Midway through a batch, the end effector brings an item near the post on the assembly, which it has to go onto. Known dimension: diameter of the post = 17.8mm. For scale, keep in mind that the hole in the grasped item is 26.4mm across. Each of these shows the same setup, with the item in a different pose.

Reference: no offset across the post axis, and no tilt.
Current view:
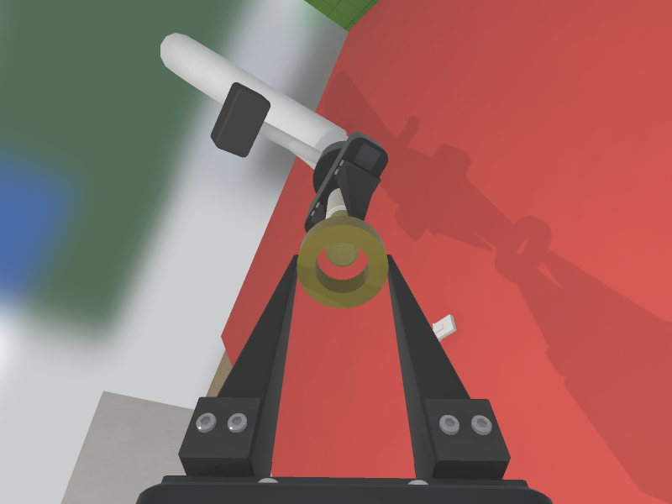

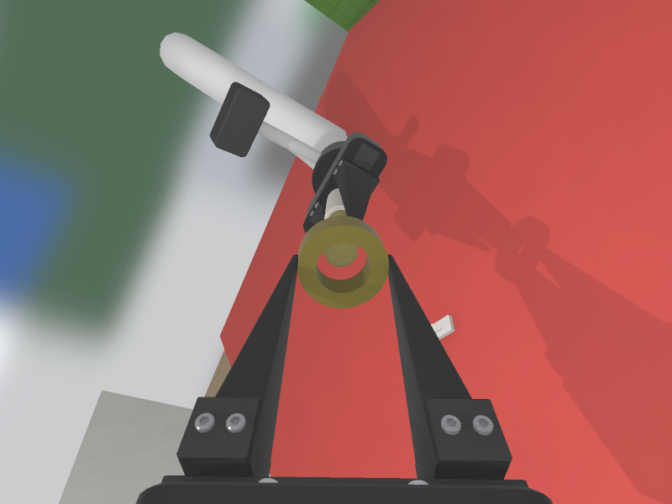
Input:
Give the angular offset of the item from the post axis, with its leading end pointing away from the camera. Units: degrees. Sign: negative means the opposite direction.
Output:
0
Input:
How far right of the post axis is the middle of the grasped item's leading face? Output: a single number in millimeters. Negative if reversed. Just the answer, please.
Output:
0.2
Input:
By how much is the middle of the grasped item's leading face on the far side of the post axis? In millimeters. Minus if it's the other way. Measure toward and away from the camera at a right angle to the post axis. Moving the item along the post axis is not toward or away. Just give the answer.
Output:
-0.1
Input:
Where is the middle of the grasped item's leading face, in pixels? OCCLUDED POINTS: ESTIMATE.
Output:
[341, 256]
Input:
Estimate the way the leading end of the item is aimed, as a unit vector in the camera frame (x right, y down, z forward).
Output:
[-0.07, -0.38, 0.92]
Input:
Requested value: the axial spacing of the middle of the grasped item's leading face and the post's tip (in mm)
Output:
4.9 mm

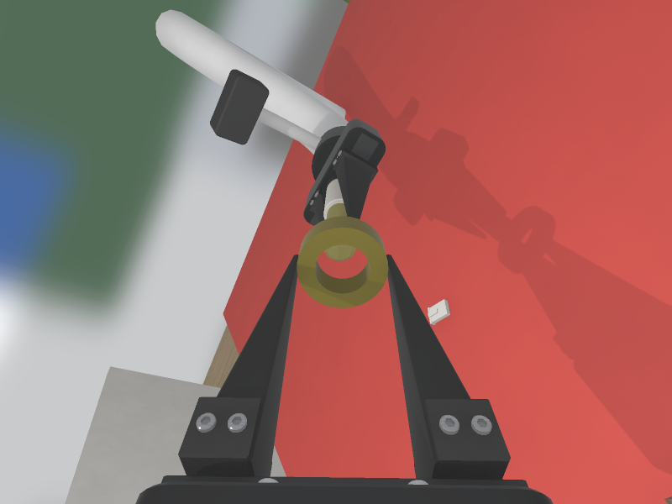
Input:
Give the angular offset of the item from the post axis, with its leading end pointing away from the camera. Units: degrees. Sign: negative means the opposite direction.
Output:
0
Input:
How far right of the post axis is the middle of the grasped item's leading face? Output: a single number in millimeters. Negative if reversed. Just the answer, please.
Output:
1.4
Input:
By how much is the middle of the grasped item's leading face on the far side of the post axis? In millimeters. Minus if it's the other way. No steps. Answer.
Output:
-2.6
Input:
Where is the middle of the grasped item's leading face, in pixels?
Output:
[342, 256]
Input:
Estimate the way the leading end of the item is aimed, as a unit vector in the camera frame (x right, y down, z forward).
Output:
[0.02, -0.44, 0.90]
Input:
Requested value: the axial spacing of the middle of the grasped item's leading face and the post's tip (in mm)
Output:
14.8 mm
